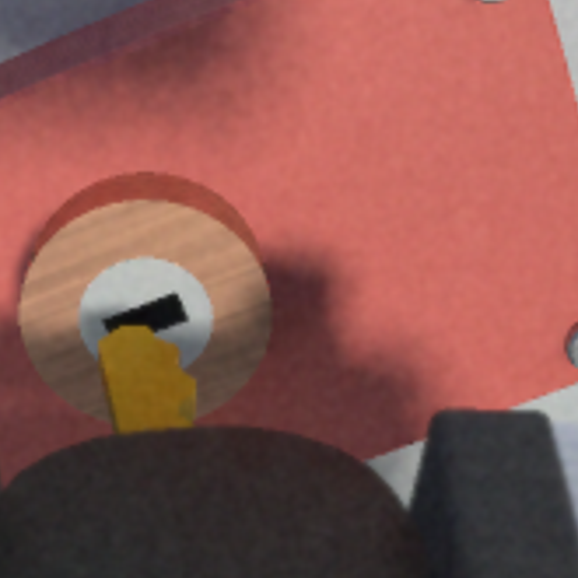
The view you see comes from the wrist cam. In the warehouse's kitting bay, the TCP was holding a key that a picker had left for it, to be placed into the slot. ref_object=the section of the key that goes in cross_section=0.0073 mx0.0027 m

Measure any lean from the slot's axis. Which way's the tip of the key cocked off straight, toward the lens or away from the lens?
Away
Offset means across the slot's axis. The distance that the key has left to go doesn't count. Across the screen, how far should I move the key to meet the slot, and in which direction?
1 mm to the right
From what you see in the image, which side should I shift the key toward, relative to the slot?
The right
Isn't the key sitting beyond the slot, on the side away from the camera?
No
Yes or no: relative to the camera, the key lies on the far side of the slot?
No
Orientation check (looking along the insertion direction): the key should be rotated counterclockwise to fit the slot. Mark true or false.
True
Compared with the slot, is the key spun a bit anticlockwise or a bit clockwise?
clockwise
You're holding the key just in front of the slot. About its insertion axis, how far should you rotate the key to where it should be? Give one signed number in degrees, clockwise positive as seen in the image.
-23°
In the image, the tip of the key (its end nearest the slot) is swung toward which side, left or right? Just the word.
left
